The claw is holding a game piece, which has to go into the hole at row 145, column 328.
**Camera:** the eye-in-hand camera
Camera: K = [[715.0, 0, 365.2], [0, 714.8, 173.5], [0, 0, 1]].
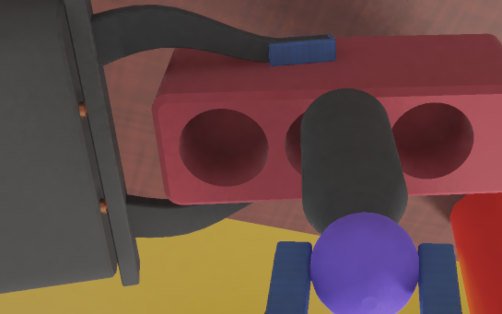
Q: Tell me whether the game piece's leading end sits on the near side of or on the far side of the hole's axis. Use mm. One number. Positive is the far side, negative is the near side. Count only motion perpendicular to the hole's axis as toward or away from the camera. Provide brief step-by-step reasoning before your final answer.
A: Leading end at (345, 128), hole at (328, 145)
Gap along the axis ≈ 14.3 mm
Pushed straight in, it lands at (342, 107)
Its miss has a component of 36.1 px to the near side
Scale that way ≈ 2.86 px/mm
Offset = 36.1 / 2.86 = 12.6 mm
Final answer: -12.6

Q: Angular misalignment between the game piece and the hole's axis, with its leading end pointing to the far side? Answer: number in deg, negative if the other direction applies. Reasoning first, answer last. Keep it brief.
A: If it were straight, the game piece would be seen about 27° from end-on
It's seen about 27° from end-on
Its back end leans 27 - 27 = 0°
Final answer: 0
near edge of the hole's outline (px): (324, 105)
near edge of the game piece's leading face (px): (341, 89)
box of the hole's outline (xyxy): [284, 105, 372, 182]
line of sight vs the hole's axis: 28 degrees
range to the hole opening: 22.7 cm
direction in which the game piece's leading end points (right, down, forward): [-0.09, -0.51, 0.86]
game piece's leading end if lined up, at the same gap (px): (330, 168)
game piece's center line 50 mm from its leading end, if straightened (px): (359, 226)
